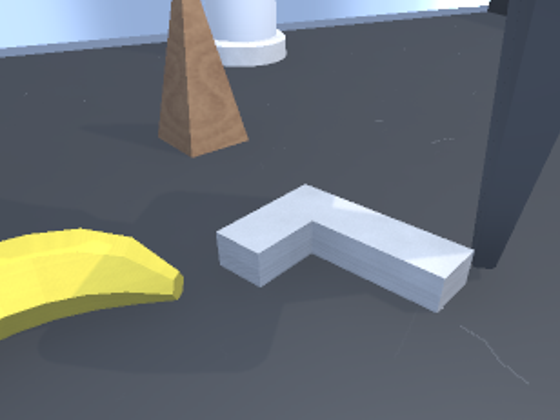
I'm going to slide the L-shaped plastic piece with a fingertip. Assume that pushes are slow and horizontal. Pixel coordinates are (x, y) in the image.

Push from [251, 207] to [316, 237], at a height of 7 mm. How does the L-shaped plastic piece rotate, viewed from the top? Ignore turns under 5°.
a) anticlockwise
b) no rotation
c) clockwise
b
